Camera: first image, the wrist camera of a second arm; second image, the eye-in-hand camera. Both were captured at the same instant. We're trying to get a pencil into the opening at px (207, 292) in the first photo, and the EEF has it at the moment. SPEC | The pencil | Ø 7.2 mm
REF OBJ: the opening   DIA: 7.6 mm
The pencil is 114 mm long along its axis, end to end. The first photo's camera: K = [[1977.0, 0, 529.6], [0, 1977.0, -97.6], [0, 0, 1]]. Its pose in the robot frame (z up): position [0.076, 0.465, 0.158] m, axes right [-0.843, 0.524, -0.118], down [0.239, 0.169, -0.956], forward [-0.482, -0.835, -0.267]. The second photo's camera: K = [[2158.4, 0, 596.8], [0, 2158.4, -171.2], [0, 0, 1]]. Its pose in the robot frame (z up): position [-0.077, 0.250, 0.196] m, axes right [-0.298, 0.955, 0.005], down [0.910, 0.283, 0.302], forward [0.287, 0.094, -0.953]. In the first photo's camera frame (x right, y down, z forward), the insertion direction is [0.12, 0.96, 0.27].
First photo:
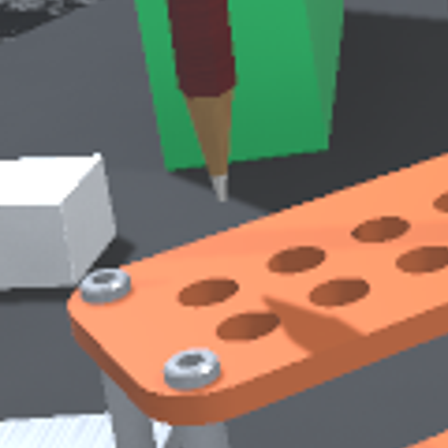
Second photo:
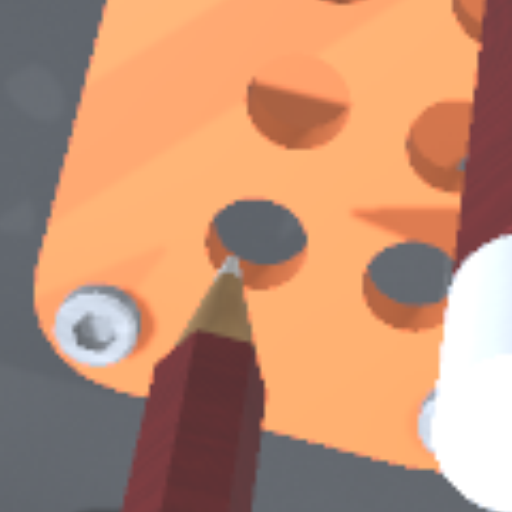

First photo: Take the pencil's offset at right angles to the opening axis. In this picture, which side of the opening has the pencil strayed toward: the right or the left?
It has strayed toward the right.

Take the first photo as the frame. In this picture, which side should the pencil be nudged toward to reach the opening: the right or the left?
It should be nudged toward the left.

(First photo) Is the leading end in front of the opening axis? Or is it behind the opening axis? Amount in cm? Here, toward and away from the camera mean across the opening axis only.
behind, 0.26 cm

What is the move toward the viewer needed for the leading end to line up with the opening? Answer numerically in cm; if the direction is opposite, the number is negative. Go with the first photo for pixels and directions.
0.26

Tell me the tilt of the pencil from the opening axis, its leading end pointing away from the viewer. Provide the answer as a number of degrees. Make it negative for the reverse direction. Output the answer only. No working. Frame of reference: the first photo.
3

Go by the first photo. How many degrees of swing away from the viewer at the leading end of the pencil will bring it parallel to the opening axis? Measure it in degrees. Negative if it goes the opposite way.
-3

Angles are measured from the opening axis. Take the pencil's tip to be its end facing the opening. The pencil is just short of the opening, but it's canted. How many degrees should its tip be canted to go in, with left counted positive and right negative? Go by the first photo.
-2°
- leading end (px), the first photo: [222, 200]
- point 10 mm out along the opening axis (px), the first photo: [194, 217]
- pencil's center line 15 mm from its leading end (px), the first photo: [208, 88]
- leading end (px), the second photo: [232, 259]
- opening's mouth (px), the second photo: [256, 244]
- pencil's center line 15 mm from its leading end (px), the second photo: [211, 377]
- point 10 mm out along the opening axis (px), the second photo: [235, 313]
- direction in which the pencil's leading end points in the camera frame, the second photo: [-0.07, -0.30, 0.95]
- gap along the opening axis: 1.04 cm
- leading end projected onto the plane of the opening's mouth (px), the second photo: [254, 190]
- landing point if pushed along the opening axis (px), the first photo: [235, 277]

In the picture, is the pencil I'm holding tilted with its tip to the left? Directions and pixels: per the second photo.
Yes

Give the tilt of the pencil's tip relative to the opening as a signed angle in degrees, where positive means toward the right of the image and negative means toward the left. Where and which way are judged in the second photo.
-4°
